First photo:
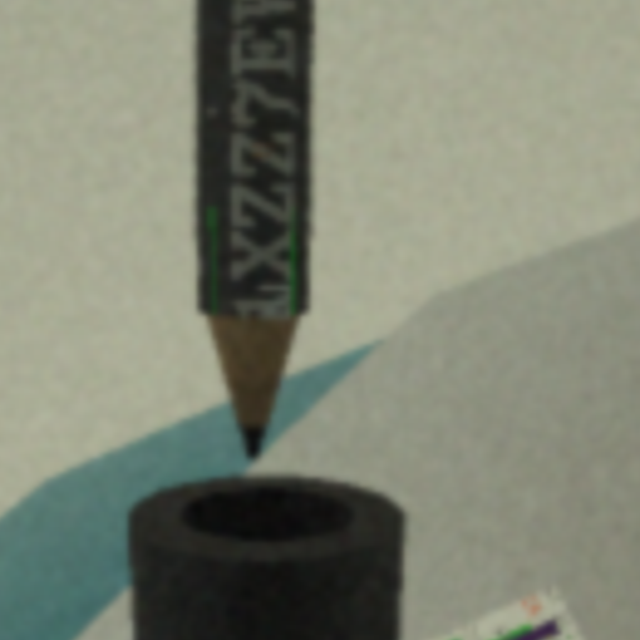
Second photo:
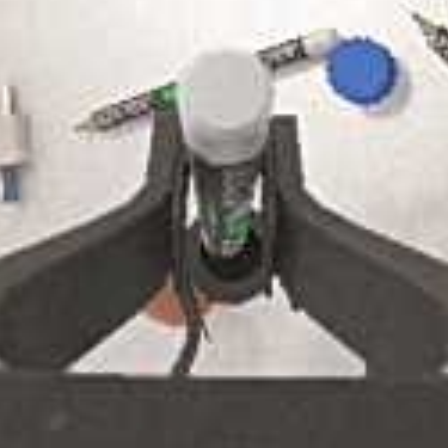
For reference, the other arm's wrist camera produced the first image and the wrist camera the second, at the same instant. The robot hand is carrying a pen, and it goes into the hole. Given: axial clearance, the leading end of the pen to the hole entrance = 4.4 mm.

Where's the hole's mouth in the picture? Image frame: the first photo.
(266, 512)
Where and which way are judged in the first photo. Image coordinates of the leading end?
(253, 458)
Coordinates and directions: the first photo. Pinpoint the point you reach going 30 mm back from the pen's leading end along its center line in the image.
(254, 124)
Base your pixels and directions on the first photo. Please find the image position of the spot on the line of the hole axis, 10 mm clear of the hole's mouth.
(266, 404)
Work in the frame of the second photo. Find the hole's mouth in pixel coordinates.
(231, 251)
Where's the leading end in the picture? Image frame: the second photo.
(223, 242)
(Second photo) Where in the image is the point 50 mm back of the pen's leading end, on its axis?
(224, 211)
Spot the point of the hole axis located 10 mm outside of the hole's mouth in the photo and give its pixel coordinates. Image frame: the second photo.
(231, 247)
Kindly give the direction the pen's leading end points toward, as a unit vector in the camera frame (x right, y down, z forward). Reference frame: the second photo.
[-0.03, 0.23, 0.97]
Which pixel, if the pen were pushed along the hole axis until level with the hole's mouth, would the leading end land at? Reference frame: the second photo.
(223, 244)
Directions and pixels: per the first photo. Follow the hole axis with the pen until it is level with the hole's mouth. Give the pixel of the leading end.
(253, 504)
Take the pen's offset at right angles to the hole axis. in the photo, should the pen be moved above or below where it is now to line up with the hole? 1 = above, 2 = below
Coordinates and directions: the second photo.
2
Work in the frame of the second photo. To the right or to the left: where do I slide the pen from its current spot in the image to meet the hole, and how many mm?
To the right, 1.9 mm
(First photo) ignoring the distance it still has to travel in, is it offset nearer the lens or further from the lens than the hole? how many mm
further from the lens, 2.4 mm
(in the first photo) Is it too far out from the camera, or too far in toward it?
Too far out from the camera, 2.4 mm.
